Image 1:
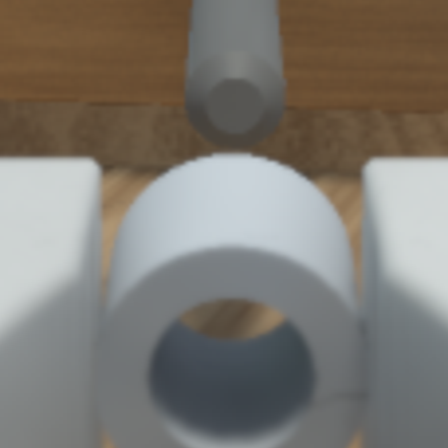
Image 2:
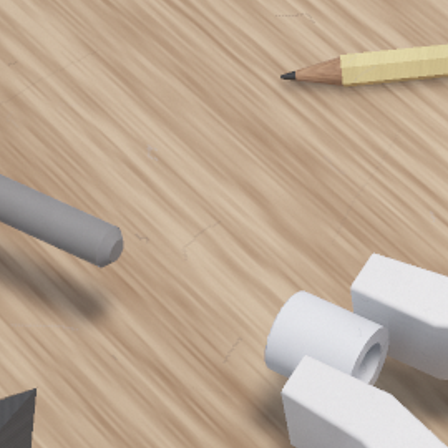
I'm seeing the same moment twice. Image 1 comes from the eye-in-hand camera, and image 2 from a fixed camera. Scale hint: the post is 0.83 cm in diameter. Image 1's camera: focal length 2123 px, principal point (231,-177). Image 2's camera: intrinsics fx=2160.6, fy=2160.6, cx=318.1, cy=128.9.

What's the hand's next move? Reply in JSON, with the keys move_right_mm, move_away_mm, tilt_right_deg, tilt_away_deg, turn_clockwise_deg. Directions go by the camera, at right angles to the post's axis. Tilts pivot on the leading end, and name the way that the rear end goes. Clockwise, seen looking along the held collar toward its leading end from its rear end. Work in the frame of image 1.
{"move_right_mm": 0.3, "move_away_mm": -0.2, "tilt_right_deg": 0, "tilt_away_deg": 0, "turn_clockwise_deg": 0}
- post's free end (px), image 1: (235,105)
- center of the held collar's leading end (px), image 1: (231,270)
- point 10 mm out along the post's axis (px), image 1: (235,141)
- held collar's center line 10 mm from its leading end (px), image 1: (231,330)
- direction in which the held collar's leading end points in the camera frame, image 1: [0.00, -0.14, 0.99]
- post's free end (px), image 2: (116,250)
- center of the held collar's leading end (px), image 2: (286,329)
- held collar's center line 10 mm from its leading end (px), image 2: (333,351)
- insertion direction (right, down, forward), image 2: [-0.86, -0.35, 0.37]
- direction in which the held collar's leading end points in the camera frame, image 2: [-0.86, -0.35, 0.37]
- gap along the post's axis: 37 mm
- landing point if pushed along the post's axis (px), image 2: (116,252)
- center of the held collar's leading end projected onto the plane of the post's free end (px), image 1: (231,107)
